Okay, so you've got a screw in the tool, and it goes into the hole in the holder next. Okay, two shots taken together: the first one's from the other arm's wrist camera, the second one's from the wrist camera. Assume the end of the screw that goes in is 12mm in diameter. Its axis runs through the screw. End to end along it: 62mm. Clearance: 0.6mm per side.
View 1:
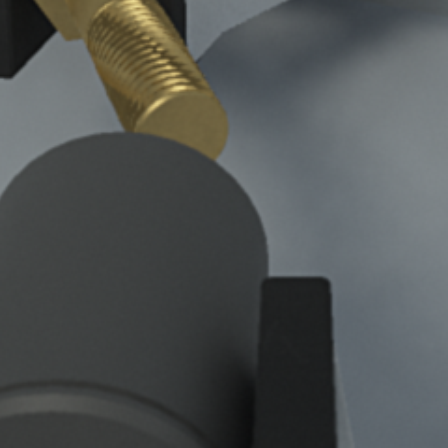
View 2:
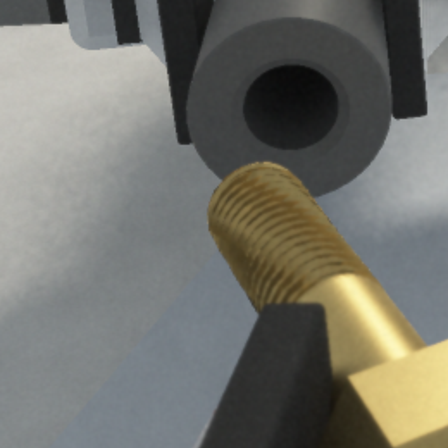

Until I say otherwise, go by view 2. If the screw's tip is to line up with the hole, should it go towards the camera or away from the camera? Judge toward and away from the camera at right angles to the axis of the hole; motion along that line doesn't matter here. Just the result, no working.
towards

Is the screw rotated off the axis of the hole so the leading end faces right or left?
left

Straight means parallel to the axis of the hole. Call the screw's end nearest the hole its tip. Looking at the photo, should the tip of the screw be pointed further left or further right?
It should be pointed further right.

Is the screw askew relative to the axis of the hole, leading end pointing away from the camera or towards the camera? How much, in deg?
away, 5°

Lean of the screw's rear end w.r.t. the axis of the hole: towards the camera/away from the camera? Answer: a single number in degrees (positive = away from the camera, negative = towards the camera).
-5
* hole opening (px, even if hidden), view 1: [127, 257]
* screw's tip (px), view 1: [182, 136]
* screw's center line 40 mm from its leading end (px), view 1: [113, 7]
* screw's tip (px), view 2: [254, 206]
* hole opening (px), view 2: [290, 112]
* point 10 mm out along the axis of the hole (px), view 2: [288, 143]
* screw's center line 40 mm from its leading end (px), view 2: [372, 380]
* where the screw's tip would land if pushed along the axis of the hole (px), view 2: [266, 117]
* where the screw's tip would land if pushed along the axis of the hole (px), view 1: [161, 260]
